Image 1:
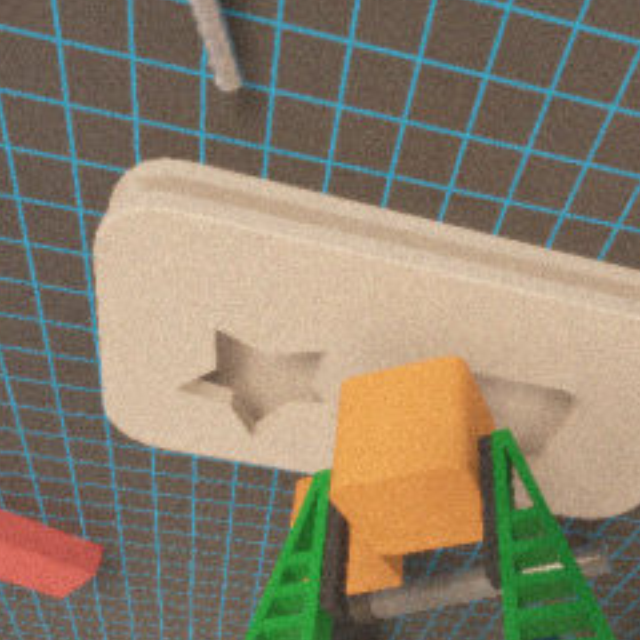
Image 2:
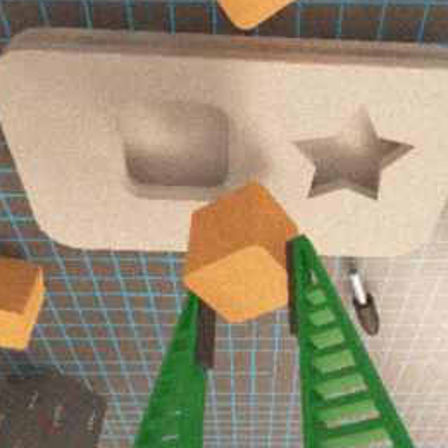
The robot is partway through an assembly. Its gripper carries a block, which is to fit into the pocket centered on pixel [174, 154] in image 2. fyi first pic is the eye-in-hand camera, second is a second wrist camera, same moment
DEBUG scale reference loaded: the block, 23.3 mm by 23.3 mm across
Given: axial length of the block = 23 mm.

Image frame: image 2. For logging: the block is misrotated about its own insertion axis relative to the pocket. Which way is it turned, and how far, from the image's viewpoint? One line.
counterclockwise 36 degrees
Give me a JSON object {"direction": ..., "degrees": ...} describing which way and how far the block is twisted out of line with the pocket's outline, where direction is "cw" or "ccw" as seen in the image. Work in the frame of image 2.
{"direction": "ccw", "degrees": 36}
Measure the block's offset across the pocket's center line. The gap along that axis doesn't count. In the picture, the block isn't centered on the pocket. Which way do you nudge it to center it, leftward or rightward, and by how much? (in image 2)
Leftward, 21.1 mm
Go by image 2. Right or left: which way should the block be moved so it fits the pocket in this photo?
left
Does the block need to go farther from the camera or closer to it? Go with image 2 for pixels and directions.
Closer to the camera, by 13.5 mm.
